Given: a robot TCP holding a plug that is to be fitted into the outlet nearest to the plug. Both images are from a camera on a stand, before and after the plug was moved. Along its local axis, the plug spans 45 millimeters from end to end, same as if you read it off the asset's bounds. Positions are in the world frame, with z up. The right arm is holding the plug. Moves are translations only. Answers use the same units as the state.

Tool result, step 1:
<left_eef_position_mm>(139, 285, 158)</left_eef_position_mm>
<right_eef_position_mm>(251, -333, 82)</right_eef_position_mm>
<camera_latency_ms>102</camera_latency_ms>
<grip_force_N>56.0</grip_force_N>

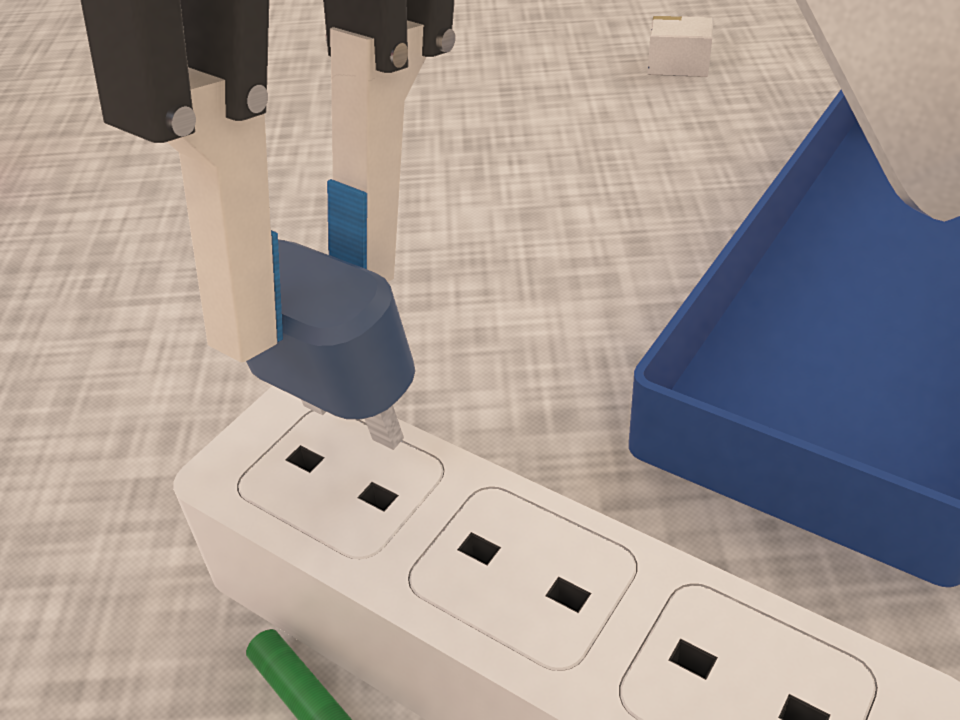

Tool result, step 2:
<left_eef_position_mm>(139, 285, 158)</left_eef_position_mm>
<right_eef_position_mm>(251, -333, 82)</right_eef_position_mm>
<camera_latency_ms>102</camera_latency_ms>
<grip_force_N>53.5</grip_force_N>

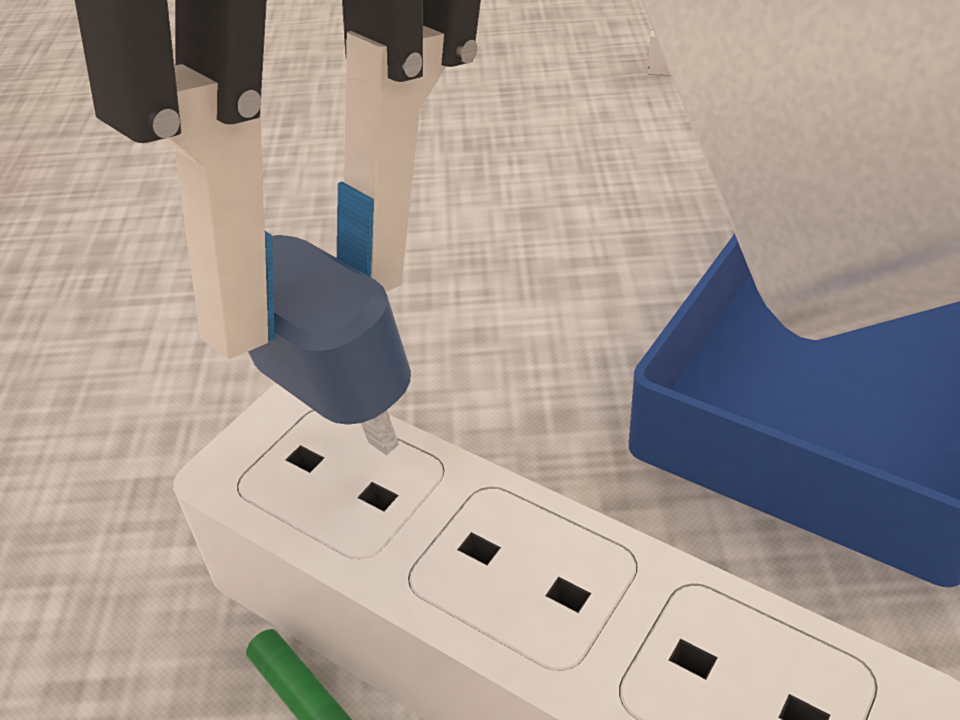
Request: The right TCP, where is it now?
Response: (251, -333, 82)
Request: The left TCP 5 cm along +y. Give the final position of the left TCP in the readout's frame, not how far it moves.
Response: (139, 335, 158)
